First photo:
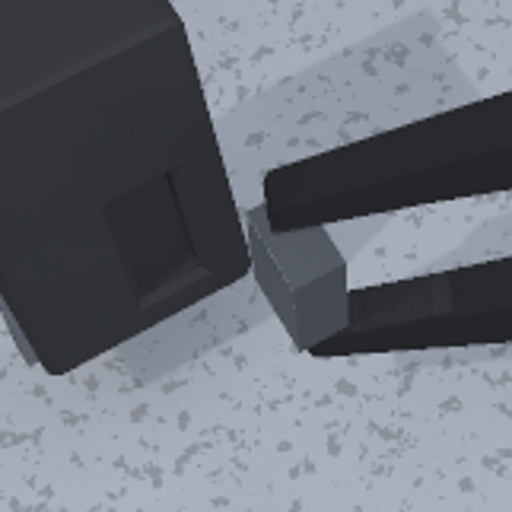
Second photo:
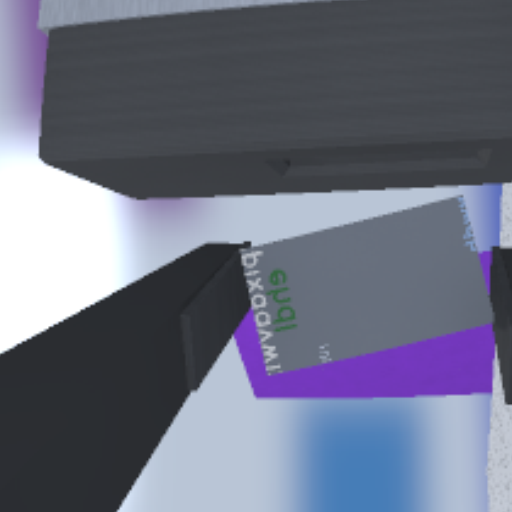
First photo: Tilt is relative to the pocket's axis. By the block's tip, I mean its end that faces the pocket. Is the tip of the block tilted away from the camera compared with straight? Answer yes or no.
no
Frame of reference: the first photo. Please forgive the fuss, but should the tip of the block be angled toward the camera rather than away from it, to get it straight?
No
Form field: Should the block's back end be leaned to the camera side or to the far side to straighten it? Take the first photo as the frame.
The back end should be leaned 11.5° to the camera side.
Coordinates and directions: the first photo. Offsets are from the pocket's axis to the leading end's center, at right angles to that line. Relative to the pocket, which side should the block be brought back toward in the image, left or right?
Left
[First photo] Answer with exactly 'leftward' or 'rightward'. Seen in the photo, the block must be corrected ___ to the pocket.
leftward
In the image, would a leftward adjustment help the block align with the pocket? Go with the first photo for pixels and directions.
Yes
